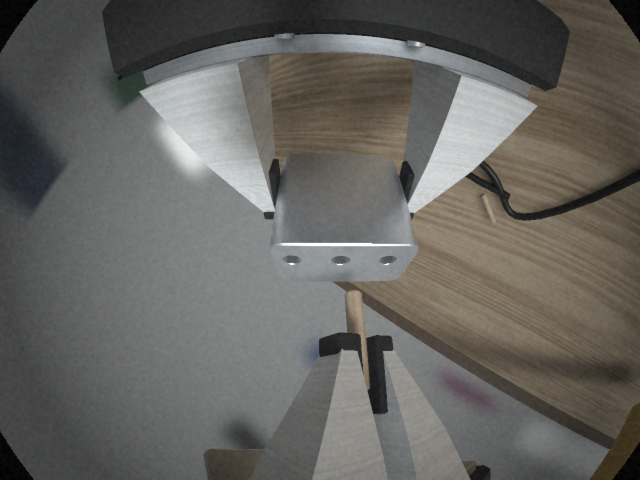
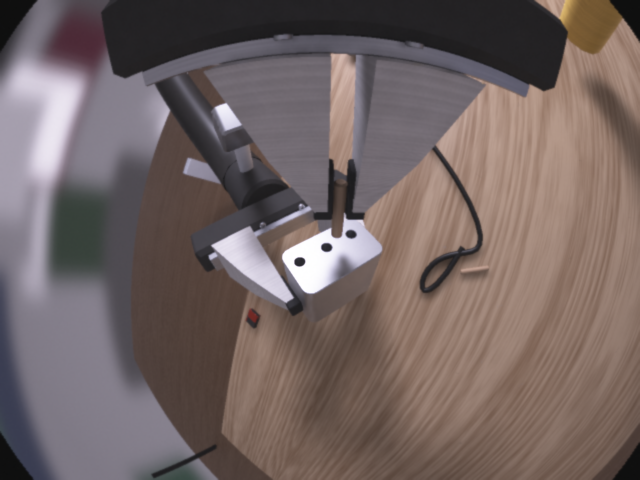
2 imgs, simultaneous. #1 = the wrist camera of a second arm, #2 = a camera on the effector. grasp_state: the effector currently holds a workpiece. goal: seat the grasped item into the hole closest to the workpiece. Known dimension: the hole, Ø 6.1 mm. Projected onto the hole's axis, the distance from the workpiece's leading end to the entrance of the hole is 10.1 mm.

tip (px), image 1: [352, 291]
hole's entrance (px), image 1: [340, 260]
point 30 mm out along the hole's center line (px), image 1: [343, 352]
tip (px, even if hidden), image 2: [336, 235]
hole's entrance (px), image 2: [326, 247]
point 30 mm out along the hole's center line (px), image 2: [327, 205]
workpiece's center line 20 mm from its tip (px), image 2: [339, 204]
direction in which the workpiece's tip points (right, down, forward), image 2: [-0.01, 0.64, 0.77]
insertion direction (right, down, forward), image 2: [0.00, 0.60, 0.80]
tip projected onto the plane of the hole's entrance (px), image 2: [335, 247]
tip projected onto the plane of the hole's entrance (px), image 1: [351, 264]
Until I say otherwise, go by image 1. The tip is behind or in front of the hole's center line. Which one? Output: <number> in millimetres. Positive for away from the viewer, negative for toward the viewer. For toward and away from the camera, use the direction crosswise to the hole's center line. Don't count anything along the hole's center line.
3
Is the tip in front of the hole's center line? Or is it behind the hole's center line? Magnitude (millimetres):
3 mm behind
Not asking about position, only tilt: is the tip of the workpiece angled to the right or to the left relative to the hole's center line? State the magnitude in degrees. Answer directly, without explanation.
2 degrees left
